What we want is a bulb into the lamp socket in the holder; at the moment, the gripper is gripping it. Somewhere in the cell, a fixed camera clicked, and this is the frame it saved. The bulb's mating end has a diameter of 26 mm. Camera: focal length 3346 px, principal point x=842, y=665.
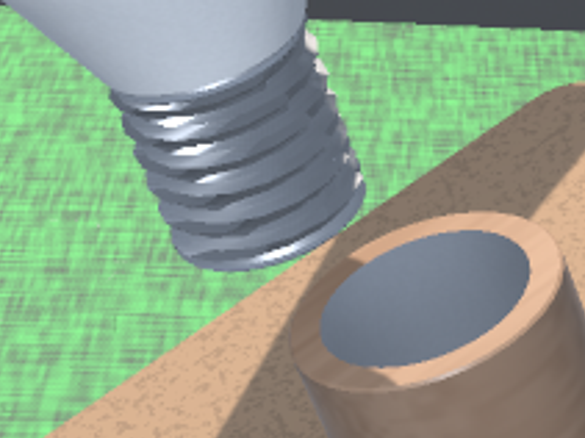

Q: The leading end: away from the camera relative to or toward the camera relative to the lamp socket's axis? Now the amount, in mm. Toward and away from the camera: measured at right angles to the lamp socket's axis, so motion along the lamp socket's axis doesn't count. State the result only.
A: away, 15 mm
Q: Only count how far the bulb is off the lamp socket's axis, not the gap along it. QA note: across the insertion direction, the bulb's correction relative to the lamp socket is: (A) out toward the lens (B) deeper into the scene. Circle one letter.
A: A
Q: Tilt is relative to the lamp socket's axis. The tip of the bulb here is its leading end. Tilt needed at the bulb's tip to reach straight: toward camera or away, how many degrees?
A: Away, 2°
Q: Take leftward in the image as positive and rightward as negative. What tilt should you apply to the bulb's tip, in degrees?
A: -2°
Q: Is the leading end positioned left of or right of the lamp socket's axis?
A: left
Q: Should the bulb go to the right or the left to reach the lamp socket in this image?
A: The right
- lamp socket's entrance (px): x=424, y=297
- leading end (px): x=272, y=218
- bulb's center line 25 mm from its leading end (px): x=204, y=44
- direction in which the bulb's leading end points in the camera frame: [0.22, 0.75, 0.62]
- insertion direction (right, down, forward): [0.25, 0.72, 0.65]
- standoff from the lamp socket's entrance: 10 mm
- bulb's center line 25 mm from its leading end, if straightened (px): x=196, y=50
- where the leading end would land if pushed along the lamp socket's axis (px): x=300, y=280
